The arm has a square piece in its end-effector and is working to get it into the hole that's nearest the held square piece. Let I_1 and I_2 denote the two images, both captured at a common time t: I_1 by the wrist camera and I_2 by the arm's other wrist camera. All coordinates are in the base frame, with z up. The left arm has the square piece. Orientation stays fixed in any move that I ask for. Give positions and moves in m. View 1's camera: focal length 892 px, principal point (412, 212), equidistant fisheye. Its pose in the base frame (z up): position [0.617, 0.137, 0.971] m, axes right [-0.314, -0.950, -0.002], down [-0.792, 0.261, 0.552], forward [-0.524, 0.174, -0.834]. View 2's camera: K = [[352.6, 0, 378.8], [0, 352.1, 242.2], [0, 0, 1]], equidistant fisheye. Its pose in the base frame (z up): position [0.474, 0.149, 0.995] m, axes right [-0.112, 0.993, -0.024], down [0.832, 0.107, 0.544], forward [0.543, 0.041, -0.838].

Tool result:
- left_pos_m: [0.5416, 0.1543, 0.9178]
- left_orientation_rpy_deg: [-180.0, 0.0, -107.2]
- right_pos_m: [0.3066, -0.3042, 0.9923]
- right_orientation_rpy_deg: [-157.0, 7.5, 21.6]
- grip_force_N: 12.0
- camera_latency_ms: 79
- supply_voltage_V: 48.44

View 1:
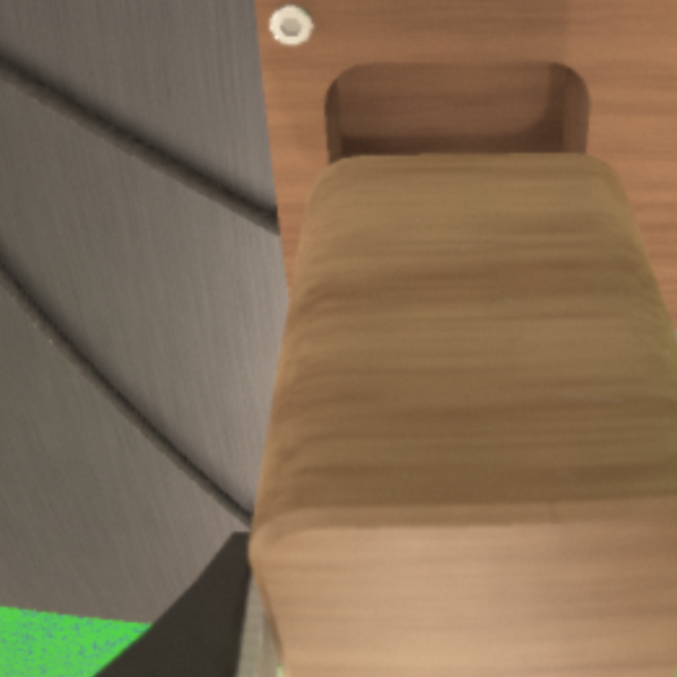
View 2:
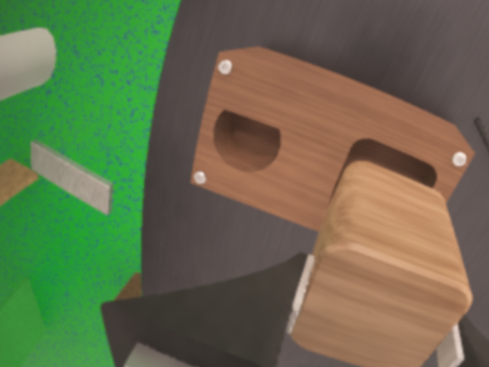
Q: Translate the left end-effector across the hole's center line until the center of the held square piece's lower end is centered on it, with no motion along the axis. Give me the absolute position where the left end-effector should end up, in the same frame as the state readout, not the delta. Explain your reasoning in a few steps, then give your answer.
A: Now at [0.5416, 0.1543, 0.9178]
Move by [-0.0003, 0.0000, 0.0000]
x: 0.5416 - 0.0003 = 0.5413
y: 0.1543 + 0.0000 = 0.1543
z: 0.9178 + 0.0000 = 0.9178
Answer: [0.5413, 0.1543, 0.9178]
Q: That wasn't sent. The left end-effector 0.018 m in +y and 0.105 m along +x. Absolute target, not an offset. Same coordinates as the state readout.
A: [0.6466, 0.1723, 0.9178]
